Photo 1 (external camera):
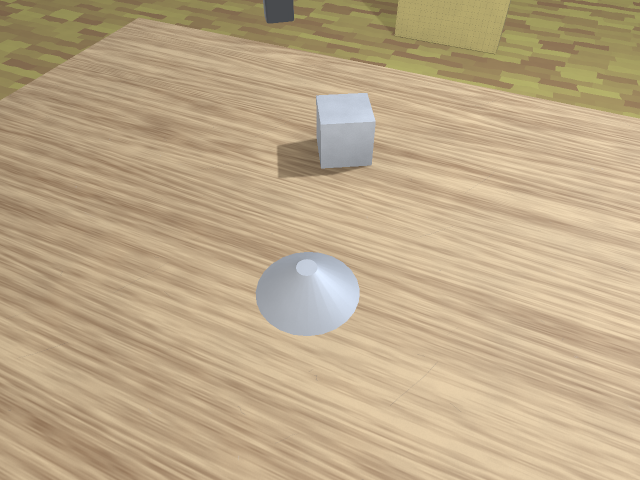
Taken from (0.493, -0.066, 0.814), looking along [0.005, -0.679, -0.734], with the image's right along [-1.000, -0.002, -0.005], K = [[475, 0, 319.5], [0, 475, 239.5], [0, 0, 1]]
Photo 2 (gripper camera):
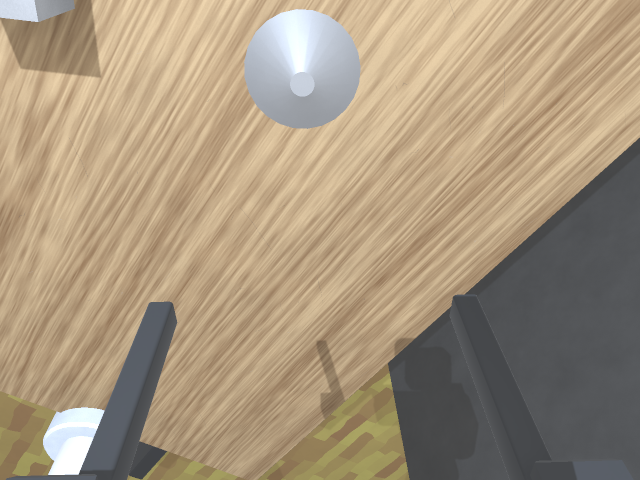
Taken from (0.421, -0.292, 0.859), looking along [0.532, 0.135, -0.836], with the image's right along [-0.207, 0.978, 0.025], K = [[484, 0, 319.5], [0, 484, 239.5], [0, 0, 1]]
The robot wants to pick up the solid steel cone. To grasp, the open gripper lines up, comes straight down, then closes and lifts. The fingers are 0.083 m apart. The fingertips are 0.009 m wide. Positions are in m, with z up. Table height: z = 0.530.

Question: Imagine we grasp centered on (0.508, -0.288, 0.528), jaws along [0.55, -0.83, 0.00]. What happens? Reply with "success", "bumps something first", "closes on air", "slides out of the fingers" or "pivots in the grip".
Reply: bumps something first
